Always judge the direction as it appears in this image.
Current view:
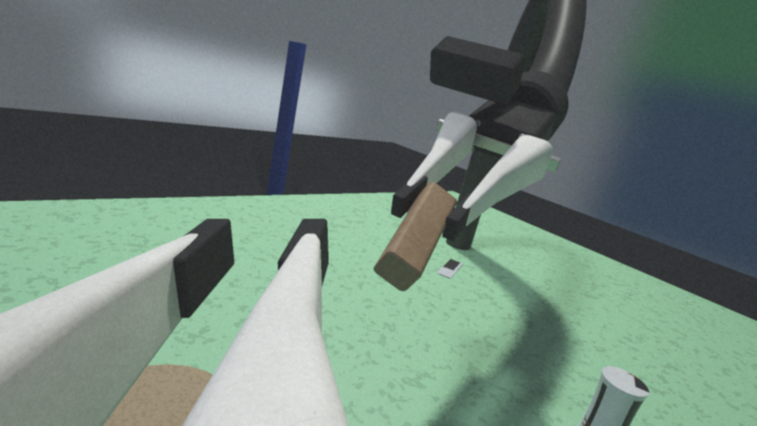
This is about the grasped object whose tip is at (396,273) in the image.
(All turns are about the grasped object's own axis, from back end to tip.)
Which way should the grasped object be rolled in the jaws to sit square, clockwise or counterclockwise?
counterclockwise
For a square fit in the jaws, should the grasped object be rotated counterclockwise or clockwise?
counterclockwise
